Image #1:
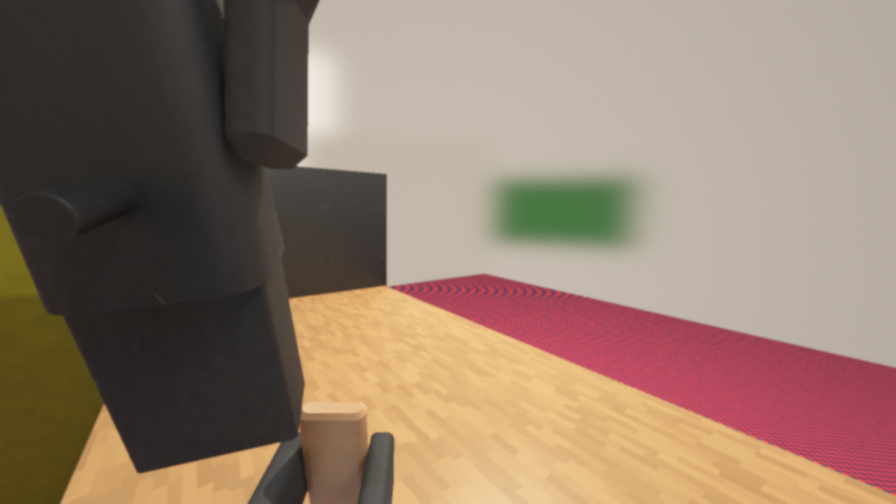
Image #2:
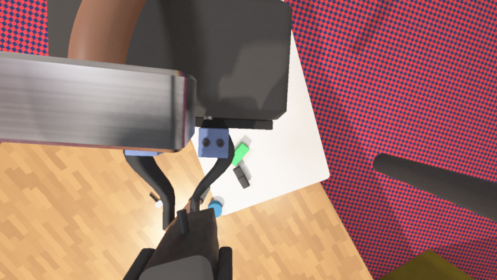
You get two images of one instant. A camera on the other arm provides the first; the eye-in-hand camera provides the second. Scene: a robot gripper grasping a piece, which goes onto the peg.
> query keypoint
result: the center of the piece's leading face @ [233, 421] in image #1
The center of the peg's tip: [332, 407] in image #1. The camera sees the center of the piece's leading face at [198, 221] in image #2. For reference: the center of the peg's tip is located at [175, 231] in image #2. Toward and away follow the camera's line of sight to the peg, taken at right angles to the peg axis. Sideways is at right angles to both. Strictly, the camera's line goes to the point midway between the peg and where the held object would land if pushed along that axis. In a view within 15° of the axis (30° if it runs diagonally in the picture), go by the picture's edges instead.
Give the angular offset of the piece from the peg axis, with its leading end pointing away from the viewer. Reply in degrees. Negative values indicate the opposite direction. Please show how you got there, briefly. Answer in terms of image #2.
If it were straight, the piece would be seen about 20° from end-on
It's seen about 18° from end-on
Its back end leans 20 - 18 = 2° toward the viewer, so its leading end points away from the viewer
So: 2
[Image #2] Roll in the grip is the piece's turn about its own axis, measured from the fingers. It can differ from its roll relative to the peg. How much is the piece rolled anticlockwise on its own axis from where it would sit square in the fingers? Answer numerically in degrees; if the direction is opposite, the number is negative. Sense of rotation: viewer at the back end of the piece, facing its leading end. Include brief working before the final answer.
Across its leading end, its midline runs from [180, 226] to [215, 217]
Square in the fingers, that would run from [180, 222] to [215, 221]
So it's rolled about 12° anticlockwise
So: 12
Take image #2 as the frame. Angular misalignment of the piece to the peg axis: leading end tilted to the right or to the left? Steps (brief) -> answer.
Leading end at [198, 221]
30 mm back along its center line: [190, 247]
If it were straight, that would be at [186, 248]
The difference has a component of 3.0 px to the right
At about 2.5 px/mm, that's 3.0 / 2.5 = 1.2 mm
Its back end leans asin(1.2 / 30) = 2° that way, so its leading end points to the left
So: left
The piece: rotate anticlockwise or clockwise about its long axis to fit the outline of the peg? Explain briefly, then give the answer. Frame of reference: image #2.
Across its leading end, its midline runs from [180, 226] to [215, 217]
Matched to the peg, that would run from [180, 222] to [215, 221]
So it's rolled about 13° anticlockwise
So: clockwise
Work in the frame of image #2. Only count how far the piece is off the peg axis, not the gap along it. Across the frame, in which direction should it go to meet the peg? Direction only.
left
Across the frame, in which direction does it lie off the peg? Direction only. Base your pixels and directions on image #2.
right
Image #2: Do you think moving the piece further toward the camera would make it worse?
Yes
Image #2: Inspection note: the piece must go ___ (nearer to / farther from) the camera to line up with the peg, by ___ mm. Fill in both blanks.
Farther from, 11.7 mm
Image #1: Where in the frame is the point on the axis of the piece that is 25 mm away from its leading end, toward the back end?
[187, 270]
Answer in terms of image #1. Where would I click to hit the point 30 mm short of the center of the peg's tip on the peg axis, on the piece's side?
[318, 244]
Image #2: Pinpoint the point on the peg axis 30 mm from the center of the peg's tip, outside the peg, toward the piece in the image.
[155, 260]
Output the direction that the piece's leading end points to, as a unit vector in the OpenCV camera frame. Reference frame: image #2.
[-0.13, 0.10, 0.99]
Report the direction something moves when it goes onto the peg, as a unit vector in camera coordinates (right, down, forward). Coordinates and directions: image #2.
[-0.07, 0.09, 0.99]
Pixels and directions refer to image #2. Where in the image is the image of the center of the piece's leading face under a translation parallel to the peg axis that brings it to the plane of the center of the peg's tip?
[199, 219]
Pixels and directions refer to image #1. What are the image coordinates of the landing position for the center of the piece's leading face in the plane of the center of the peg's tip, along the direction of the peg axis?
[237, 440]
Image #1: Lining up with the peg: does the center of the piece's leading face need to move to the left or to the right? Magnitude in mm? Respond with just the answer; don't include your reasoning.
14.5 mm right
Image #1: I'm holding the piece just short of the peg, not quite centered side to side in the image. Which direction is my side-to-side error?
Leftward.
